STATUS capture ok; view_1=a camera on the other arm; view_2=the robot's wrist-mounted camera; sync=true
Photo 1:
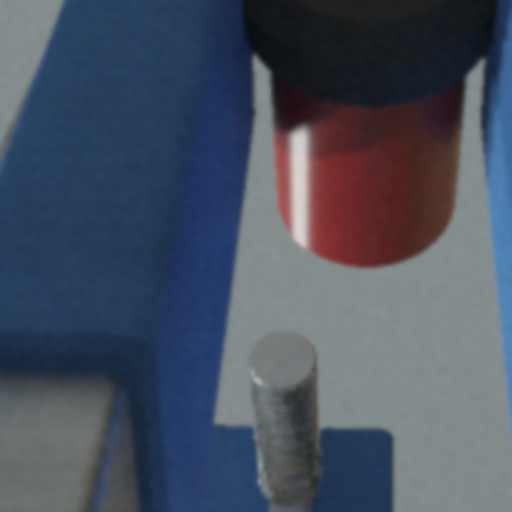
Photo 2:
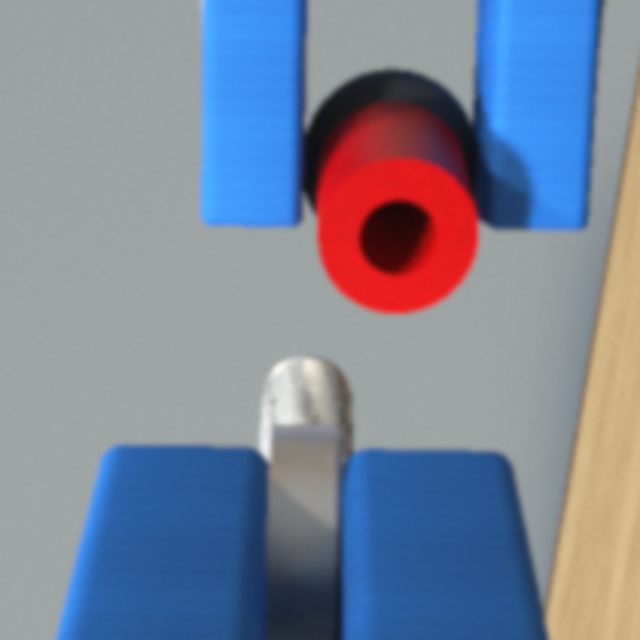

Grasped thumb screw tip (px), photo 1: (283, 358)
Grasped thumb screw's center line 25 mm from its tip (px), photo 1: (291, 490)
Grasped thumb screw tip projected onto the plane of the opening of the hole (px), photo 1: (271, 167)
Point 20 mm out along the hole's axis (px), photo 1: (363, 340)
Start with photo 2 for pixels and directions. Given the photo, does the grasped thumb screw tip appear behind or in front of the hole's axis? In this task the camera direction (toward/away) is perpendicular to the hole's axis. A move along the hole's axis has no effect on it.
Behind
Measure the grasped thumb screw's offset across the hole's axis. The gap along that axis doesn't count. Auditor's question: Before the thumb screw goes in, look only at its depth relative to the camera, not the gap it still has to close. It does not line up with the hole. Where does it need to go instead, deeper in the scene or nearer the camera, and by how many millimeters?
Nearer the camera, 1 mm
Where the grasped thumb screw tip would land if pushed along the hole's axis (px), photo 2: (310, 260)
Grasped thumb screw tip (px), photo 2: (307, 394)
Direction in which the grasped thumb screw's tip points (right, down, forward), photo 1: [0.00, -0.71, -0.70]
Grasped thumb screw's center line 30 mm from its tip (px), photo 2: (303, 625)
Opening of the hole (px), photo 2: (397, 238)
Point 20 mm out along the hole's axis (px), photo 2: (408, 331)
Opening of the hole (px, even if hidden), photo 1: (366, 191)
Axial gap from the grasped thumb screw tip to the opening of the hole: 27 mm
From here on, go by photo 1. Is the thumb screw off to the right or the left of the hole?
It's off to the left.
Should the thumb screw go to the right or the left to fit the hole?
It should go to the right.
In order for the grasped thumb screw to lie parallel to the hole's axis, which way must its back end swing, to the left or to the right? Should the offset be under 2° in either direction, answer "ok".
ok
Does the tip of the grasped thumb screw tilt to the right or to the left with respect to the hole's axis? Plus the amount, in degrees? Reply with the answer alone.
0°
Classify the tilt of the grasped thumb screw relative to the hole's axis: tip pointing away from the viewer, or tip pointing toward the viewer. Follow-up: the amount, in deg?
0°
